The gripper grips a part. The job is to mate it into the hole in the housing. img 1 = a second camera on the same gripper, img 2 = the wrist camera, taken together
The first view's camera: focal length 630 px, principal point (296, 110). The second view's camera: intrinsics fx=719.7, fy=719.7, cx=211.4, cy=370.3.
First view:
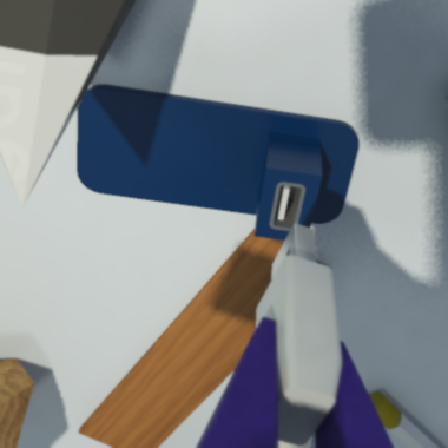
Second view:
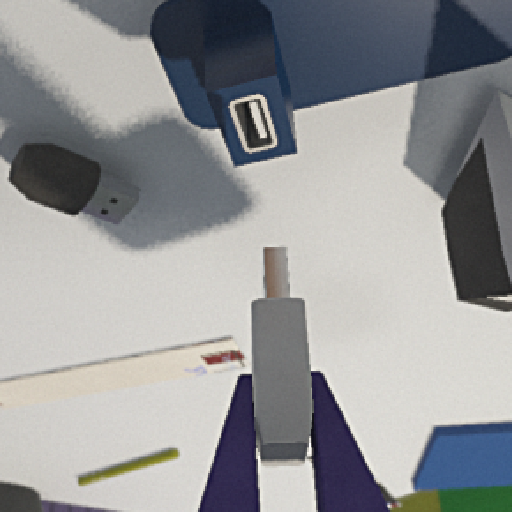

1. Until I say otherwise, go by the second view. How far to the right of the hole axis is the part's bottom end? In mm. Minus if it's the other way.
1.8
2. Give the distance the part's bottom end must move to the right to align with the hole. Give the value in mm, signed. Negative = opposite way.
-1.8
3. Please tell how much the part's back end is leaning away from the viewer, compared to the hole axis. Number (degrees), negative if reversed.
0.7
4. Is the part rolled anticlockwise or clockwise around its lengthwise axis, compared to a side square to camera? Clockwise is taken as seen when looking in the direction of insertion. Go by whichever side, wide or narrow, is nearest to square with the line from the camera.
clockwise
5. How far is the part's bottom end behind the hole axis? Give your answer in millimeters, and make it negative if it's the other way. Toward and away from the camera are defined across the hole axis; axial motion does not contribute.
9.8
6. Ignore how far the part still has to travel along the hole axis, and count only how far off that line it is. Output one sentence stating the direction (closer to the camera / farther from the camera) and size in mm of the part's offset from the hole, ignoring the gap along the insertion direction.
The part is 9.8 mm farther from the camera.
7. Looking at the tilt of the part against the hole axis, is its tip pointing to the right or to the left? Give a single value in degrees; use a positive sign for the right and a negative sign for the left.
1.1
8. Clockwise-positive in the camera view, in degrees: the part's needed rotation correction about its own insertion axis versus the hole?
-13.7°
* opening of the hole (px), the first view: (287, 207)
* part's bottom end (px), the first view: (292, 247)
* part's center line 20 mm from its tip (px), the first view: (294, 321)
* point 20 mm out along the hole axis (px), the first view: (286, 261)
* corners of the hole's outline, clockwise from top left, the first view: (280, 184), (302, 187), (293, 228), (272, 225)
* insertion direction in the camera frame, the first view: [0.00, -0.47, 0.88]
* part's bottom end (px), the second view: (273, 264)
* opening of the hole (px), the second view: (254, 124)
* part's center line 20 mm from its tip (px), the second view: (278, 356)
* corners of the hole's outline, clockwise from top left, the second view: (232, 104), (259, 97), (273, 143), (248, 149)
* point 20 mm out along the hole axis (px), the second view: (259, 204)
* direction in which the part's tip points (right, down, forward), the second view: [-0.01, -0.90, 0.43]
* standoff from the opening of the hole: 26.9 mm
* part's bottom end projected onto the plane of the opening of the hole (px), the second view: (265, 158)
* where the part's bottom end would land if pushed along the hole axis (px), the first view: (293, 174)
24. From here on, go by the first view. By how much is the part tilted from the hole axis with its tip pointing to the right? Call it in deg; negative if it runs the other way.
-1.2
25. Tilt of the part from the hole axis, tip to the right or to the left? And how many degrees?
1.2° left
